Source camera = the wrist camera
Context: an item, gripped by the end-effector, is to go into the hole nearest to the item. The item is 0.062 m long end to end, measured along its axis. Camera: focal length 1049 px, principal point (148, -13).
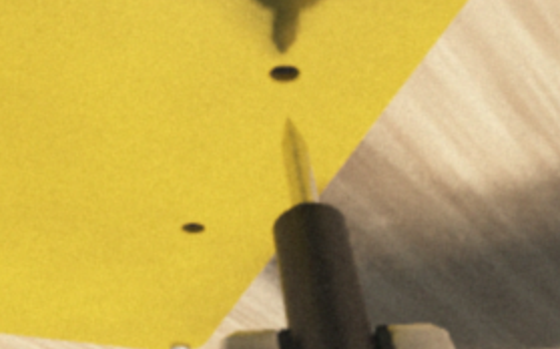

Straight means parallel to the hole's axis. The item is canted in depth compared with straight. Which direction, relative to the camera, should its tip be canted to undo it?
Toward the camera

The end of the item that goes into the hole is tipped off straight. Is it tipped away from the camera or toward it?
away

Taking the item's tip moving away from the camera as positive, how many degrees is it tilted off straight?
15°

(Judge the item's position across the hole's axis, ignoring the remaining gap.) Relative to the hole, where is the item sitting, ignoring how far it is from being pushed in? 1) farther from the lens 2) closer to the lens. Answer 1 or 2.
2

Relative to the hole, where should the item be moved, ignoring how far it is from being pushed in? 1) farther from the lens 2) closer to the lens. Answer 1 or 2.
1

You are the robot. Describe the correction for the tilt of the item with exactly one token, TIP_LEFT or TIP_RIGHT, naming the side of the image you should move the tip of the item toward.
TIP_RIGHT

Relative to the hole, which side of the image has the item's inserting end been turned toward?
Left

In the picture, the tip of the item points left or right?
left
